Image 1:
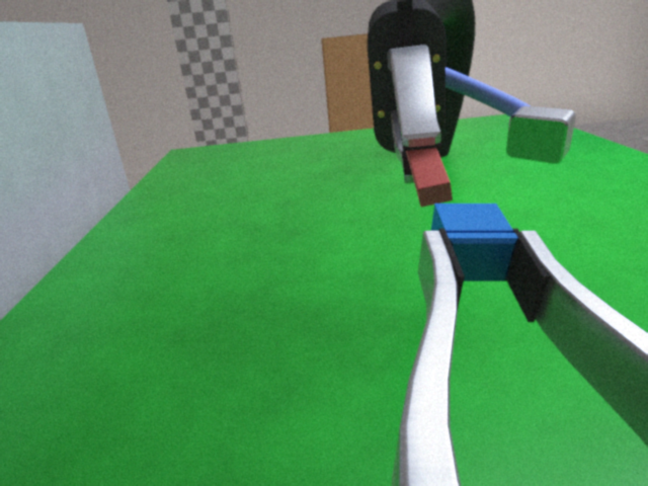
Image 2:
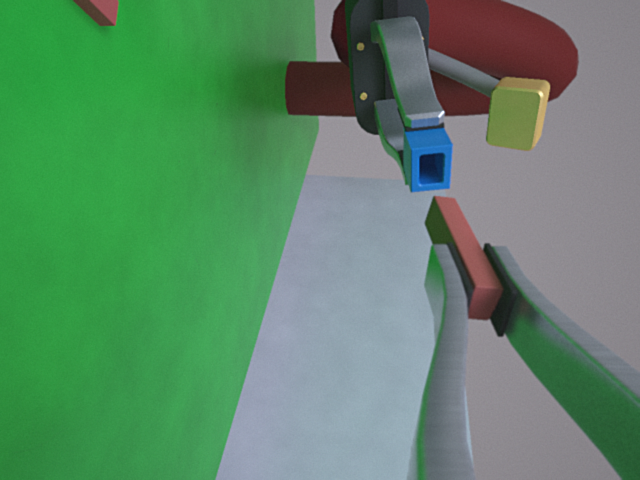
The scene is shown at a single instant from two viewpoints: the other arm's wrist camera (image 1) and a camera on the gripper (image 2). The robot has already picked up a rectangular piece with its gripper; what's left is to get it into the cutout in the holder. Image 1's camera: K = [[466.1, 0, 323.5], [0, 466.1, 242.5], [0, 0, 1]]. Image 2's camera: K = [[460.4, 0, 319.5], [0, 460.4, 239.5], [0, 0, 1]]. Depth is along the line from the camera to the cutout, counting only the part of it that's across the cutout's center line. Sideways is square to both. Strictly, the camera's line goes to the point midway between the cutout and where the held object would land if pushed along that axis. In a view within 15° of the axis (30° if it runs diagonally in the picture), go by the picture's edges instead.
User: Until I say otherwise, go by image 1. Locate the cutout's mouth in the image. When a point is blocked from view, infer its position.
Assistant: (461, 224)

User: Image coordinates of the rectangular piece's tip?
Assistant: (435, 195)

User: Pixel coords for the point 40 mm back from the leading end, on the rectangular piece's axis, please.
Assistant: (422, 154)

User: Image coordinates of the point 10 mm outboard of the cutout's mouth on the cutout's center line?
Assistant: (454, 210)

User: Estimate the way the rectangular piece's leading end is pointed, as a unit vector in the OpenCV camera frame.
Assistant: [-0.03, 0.58, -0.82]

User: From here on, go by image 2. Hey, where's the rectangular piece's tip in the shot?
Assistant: (439, 211)

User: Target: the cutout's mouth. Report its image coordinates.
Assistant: (431, 169)

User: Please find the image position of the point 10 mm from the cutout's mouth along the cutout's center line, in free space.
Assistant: (435, 181)

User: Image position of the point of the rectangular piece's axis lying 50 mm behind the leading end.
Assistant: (478, 295)

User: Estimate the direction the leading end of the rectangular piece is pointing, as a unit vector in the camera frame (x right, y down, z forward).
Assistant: [-0.03, -0.58, 0.82]

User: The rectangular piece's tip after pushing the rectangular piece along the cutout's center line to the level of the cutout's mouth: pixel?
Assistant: (426, 178)

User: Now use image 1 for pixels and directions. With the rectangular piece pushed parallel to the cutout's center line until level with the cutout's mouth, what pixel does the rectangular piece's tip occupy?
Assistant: (449, 228)

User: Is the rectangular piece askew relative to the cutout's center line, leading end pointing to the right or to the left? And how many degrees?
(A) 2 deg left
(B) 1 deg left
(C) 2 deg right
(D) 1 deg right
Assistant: A

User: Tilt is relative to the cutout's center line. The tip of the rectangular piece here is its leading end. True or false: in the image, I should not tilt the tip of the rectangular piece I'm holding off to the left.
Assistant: True

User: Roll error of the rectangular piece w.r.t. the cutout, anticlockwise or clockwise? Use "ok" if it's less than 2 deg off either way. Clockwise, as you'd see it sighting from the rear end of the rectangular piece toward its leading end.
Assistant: Clockwise

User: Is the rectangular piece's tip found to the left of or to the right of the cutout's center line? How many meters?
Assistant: Left, 0.0045 m

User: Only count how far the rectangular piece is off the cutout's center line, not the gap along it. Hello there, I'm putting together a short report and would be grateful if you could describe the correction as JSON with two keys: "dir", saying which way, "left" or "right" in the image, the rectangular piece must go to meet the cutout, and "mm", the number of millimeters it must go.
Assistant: {"dir": "right", "mm": 4.5}

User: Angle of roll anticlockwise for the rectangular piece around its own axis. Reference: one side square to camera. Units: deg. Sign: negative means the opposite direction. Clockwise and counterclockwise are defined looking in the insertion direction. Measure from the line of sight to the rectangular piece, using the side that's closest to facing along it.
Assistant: 8

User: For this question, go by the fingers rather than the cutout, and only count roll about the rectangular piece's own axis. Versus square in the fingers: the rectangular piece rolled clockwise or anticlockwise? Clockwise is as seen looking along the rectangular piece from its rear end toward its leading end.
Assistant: Clockwise

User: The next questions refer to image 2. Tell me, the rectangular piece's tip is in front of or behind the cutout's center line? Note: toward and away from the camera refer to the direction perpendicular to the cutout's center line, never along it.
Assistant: Behind
